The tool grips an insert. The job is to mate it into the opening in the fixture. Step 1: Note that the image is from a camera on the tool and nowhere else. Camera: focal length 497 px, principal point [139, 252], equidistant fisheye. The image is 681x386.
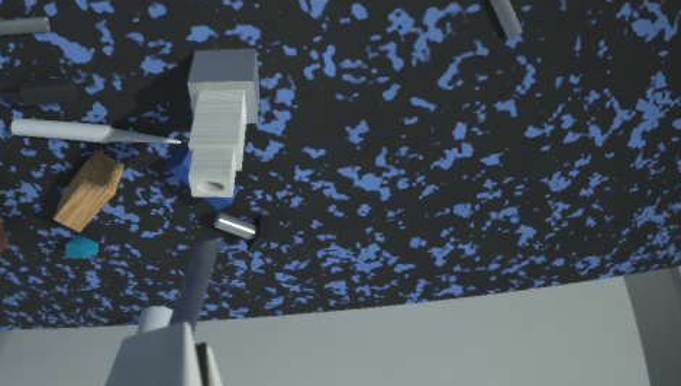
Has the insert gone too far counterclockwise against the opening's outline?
Yes
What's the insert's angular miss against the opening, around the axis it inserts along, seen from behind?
17 degrees counterclockwise
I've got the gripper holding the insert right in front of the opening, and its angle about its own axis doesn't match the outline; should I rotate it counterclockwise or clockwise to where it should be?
Rotate it 17° clockwise.
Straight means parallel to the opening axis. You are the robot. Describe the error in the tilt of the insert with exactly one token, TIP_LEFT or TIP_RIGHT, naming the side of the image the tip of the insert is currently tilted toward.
TIP_RIGHT
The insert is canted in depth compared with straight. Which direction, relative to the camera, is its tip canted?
Away from the camera
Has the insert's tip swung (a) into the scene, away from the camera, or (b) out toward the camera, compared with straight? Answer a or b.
a
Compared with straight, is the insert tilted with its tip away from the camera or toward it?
It's tilted with its tip away from the camera.
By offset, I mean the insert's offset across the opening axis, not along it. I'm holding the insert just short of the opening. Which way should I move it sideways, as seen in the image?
Left.
